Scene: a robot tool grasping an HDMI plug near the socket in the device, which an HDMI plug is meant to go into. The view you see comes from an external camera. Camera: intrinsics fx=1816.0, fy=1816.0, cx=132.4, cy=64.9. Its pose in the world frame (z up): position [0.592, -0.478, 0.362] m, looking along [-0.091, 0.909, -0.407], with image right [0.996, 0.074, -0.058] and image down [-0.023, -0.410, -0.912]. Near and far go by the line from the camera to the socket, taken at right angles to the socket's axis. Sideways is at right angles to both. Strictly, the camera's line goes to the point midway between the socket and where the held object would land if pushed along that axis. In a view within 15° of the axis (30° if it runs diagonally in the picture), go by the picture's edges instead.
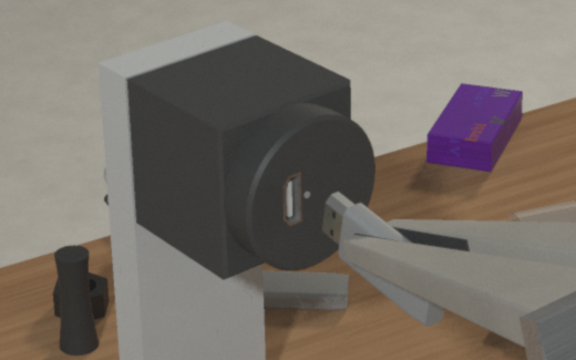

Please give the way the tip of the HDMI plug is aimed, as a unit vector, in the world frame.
[-0.61, 0.77, 0.17]
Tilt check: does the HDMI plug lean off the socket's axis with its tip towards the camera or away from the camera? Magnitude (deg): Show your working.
If it were straight, the HDMI plug would be seen about 48° from end-on
It's seen about 54° from end-on
Its back end leans 54 - 48 = 6° away from the camera, so its tip points towards the camera
=> 6 degrees towards
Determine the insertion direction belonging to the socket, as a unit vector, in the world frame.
[-0.63, 0.78, 0.00]
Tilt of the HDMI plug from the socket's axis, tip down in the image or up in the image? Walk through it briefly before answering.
Tip at x=329, y=213
10 mm back along its center line: x=352, y=232
If it were straight, that would be at x=352, y=226
The difference has a component of 4.7 px down in the image
At about 3.58 px/mm, that's 4.7 / 3.58 = 1.3 mm
Its back end leans asin(1.3 / 10) = 7° that way, so its tip points up in the image
=> up
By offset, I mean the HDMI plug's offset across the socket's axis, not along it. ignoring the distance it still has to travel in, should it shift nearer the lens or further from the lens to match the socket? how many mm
nearer the lens, 2.7 mm
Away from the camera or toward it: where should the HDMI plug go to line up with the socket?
Toward it
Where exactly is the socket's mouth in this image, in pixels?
x=292, y=200
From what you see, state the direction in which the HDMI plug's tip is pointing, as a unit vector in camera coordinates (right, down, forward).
[-0.56, -0.46, 0.69]
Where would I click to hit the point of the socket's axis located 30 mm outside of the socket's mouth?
x=361, y=239
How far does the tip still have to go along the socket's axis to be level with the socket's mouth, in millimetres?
12.6 mm
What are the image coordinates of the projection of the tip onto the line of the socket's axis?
x=320, y=216
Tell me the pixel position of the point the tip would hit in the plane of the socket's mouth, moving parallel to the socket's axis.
x=301, y=197
